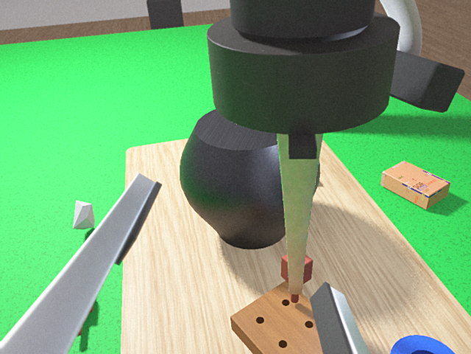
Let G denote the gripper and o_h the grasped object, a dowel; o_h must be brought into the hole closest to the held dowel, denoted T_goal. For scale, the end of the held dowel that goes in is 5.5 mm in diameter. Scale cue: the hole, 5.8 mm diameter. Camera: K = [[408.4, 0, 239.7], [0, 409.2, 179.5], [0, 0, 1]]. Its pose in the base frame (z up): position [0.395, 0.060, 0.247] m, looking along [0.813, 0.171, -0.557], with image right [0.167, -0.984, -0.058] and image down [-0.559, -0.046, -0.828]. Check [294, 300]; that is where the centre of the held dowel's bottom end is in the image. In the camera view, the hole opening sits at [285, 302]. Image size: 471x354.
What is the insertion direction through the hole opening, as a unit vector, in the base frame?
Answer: [0.00, 0.00, -1.00]
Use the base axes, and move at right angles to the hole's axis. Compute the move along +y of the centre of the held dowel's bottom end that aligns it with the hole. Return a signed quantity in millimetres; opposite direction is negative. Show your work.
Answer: Move right ≈ -6.1 mm, along [0.06, -1.00, 0.00]
Move to the far side ≈ 0.3 mm, along [1.00, 0.06, 0.00]
y: -6.1 × -1.0 + 0.3 × 0.06 = 6.1 mm
Final answer: +6.1
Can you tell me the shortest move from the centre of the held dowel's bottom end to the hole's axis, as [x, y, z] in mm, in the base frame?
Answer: [-0.1, 6.1, 0.0]
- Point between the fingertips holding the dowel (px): [294, 275]
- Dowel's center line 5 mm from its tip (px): [294, 295]
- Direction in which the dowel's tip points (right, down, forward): [0.03, 0.82, 0.57]
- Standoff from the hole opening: 2.9 mm
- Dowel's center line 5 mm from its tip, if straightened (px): [294, 295]
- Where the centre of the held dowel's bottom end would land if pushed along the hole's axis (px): [294, 303]
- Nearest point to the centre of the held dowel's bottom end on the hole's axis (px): [285, 299]
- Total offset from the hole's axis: 6.1 mm
